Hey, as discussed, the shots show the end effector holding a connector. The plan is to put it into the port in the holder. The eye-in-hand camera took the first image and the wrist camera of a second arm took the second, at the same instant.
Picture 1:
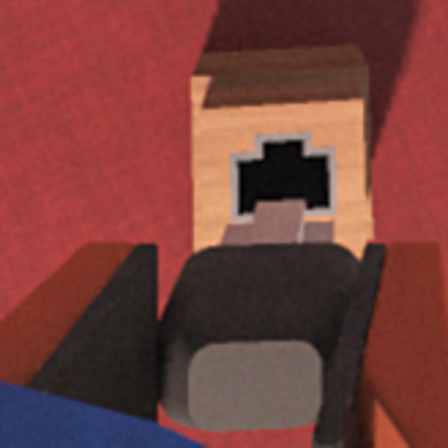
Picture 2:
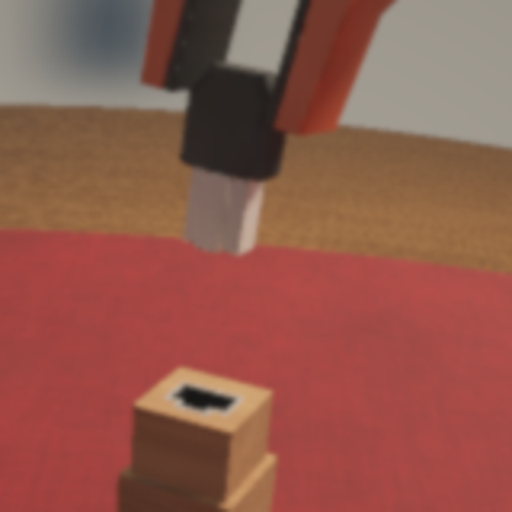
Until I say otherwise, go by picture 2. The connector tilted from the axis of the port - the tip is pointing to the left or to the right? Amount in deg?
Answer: left, 4°
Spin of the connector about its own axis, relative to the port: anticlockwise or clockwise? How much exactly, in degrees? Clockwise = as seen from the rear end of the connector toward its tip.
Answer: clockwise, 2°
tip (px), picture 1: (281, 252)
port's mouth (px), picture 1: (284, 184)
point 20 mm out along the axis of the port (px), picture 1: (285, 224)
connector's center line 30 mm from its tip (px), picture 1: (259, 365)
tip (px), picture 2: (217, 244)
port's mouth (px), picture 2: (204, 398)
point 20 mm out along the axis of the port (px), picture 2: (211, 306)
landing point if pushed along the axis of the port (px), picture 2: (206, 399)
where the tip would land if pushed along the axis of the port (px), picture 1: (278, 181)
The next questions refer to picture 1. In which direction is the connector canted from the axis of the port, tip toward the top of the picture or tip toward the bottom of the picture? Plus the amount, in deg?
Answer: up, 1°
